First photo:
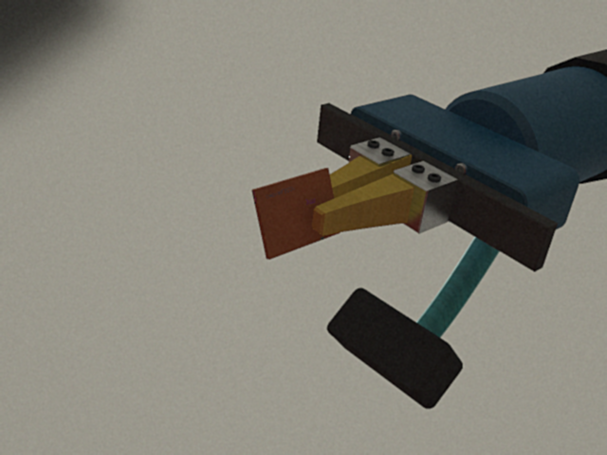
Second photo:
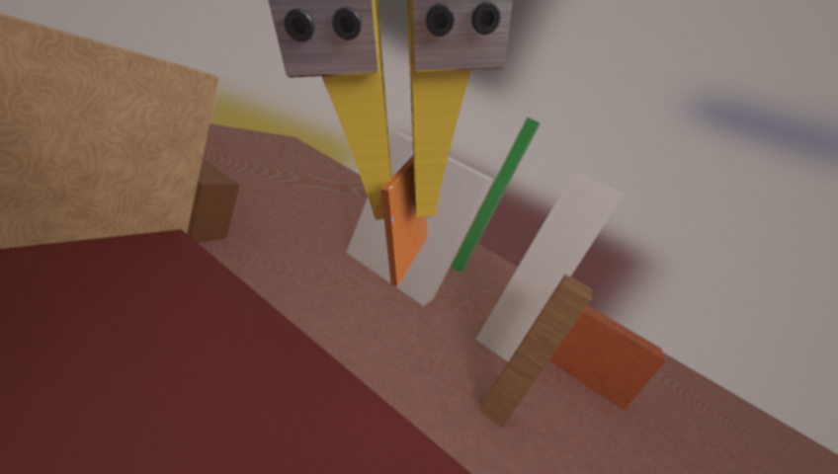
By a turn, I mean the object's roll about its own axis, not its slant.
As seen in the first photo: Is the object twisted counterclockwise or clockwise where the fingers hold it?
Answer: Counterclockwise
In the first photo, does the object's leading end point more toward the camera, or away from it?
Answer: Toward
